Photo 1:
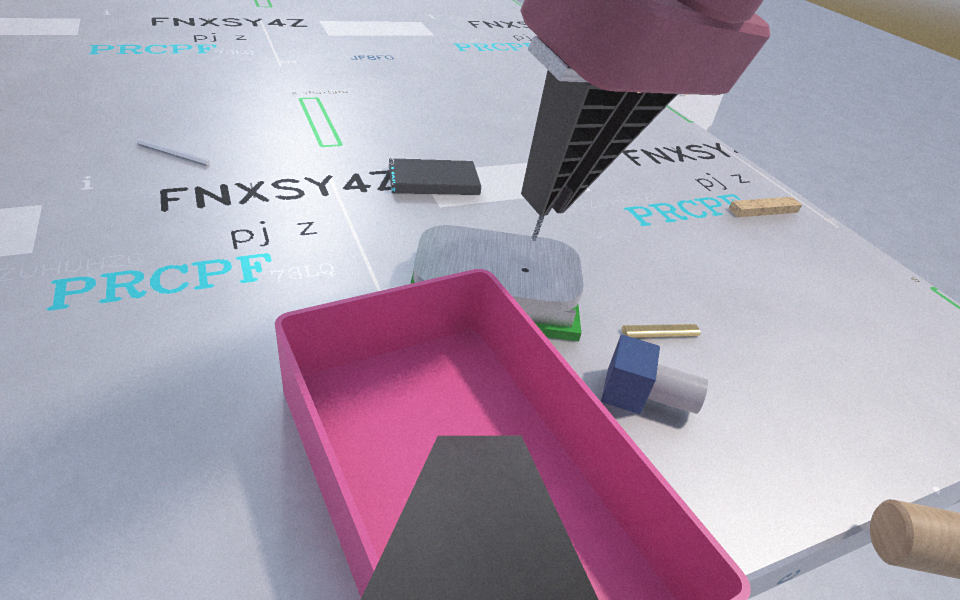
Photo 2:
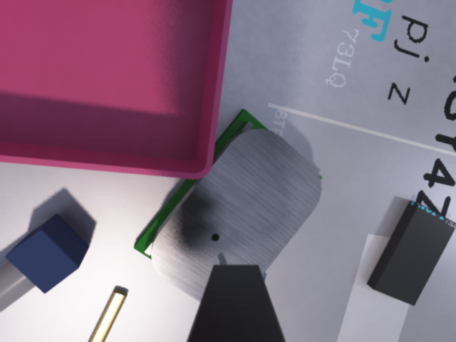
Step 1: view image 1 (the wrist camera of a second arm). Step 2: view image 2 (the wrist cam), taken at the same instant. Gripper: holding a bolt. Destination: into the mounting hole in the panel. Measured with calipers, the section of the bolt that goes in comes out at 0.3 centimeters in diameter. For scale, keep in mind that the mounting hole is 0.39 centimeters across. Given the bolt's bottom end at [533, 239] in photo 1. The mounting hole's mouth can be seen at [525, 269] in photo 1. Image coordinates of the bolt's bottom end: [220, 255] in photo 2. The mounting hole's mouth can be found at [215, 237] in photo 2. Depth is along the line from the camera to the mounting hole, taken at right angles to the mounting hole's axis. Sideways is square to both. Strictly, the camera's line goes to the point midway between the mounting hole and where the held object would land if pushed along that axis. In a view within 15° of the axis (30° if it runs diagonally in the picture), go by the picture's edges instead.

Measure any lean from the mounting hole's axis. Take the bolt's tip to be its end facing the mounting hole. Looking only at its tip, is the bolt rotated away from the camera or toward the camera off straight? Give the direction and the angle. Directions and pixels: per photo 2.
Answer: Toward the camera, 9°
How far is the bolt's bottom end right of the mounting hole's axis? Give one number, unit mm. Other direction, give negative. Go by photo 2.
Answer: -1.1
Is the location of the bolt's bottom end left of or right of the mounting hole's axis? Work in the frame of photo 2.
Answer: left
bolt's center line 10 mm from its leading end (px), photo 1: [539, 222]
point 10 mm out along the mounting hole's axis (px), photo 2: [219, 245]
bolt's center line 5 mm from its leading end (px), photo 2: [222, 261]
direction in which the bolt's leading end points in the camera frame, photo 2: [-0.23, -0.33, 0.92]
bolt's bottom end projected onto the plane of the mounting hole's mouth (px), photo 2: [213, 238]
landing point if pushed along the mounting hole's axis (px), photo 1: [526, 270]
